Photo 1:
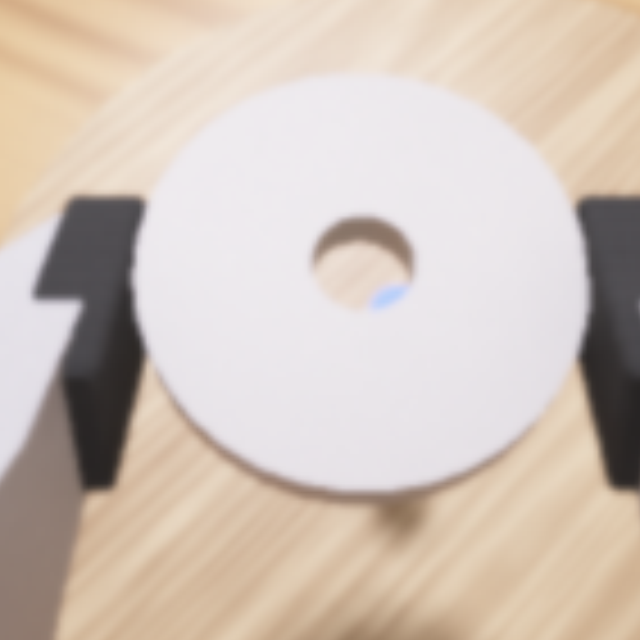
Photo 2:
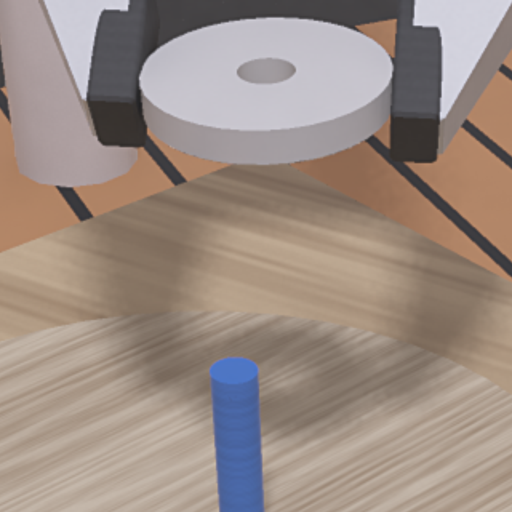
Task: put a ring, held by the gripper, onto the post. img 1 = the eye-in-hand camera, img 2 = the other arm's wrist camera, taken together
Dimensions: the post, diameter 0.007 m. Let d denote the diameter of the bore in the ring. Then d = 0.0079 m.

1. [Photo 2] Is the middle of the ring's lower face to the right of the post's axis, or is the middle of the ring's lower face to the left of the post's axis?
right
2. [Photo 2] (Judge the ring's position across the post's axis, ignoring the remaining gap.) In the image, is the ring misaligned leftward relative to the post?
No
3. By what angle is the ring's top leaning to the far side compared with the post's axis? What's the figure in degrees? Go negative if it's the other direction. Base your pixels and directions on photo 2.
-2
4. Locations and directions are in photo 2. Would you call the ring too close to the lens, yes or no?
No
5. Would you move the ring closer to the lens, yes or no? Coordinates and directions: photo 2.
Yes
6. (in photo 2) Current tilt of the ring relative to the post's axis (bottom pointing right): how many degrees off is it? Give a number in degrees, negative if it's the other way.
2
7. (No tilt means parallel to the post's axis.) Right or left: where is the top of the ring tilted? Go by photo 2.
left
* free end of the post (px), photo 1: [400, 314]
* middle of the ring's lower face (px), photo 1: [360, 288]
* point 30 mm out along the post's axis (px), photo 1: [418, 198]
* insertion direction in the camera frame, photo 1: [-0.02, 0.44, 0.90]
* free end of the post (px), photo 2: [233, 370]
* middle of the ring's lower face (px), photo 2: [268, 105]
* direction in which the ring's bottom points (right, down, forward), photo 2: [0.02, 0.74, 0.68]
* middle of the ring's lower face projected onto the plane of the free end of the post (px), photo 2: [276, 332]
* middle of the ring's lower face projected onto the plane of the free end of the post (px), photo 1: [353, 408]
